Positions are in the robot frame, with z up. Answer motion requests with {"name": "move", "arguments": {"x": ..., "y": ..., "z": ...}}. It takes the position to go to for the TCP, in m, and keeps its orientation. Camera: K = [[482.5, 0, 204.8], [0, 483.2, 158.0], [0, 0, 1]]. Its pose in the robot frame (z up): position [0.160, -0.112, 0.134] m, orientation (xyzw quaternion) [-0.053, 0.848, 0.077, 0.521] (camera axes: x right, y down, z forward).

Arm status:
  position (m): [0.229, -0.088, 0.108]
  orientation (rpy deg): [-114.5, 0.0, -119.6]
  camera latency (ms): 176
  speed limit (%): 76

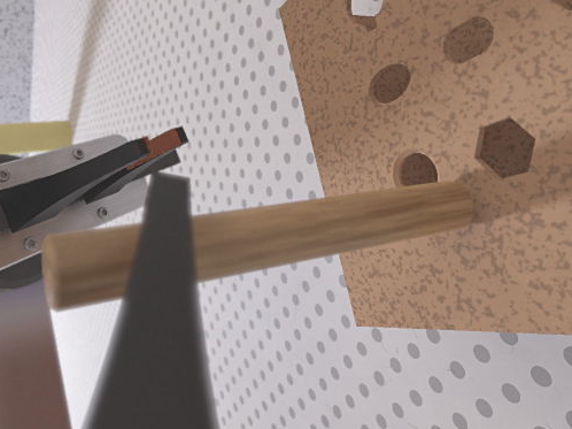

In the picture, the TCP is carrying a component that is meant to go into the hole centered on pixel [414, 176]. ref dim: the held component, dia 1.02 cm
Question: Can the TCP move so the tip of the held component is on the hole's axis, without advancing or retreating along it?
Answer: {"name": "move", "arguments": {"x": 0.240, "y": -0.092, "z": 0.108}}

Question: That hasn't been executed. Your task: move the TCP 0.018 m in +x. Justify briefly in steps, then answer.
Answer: Now at [0.229, -0.088, 0.108]
Move by [0.018, 0.000, 0.000]
x: 0.229 + 0.018 = 0.247
y: -0.088 + 0.000 = -0.088
z: 0.108 + 0.000 = 0.108
So: {"name": "move", "arguments": {"x": 0.247, "y": -0.088, "z": 0.108}}

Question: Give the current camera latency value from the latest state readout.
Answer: 176 ms
